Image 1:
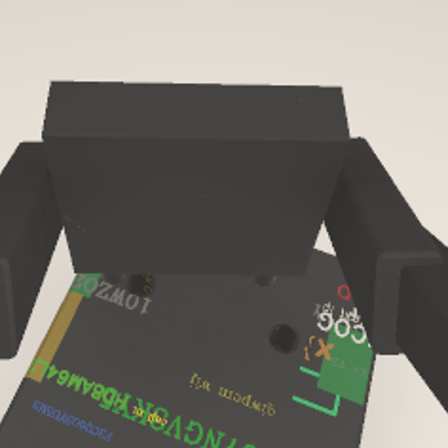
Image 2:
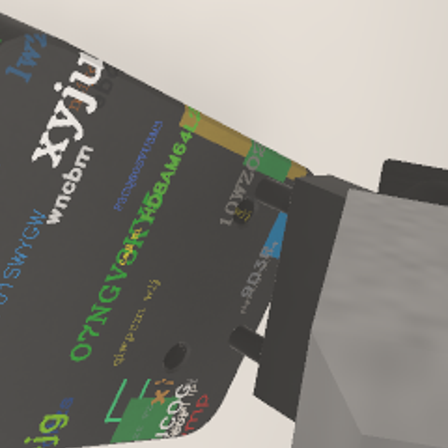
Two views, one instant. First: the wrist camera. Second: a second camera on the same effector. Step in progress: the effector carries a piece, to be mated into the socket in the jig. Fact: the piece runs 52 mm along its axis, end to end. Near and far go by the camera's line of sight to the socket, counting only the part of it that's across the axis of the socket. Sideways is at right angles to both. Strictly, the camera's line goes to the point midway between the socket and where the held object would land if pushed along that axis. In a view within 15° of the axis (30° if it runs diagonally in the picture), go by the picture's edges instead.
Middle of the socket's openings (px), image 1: (210, 308)
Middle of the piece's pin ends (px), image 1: (188, 275)
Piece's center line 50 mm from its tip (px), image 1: (196, 118)
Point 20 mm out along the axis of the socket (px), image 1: (223, 257)
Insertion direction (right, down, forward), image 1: [-0.08, 0.67, 0.74]
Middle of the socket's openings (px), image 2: (211, 285)
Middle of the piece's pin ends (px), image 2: (248, 264)
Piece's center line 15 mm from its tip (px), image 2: (311, 296)
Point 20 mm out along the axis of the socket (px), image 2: (296, 336)
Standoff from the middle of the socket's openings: 2.9 mm
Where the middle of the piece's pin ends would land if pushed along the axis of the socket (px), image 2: (236, 257)
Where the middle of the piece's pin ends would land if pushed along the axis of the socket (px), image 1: (187, 282)
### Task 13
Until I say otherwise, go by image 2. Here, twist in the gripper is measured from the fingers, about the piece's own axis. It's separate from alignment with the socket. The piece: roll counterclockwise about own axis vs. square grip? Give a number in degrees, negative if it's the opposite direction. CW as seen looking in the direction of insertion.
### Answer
-0.8
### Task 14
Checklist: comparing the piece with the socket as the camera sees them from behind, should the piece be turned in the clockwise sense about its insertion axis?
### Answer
Yes
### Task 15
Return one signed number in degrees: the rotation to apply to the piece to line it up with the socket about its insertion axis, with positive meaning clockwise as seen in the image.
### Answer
19.7
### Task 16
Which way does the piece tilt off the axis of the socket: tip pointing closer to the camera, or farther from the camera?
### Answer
Farther
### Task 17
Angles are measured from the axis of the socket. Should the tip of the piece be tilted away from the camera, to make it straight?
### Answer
No
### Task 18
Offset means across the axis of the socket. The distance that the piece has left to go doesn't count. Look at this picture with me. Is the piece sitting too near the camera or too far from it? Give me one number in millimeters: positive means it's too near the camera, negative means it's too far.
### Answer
-2.0 mm
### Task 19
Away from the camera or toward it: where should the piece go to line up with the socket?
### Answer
Toward it
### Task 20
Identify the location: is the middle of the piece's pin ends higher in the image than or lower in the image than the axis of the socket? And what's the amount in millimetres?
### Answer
Higher, 6.4 mm
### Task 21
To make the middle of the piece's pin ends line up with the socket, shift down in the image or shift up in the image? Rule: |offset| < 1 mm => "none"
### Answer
Down
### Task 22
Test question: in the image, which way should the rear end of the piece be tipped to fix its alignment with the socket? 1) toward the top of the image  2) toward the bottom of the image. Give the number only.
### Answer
2
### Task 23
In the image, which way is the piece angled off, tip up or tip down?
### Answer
Tip down
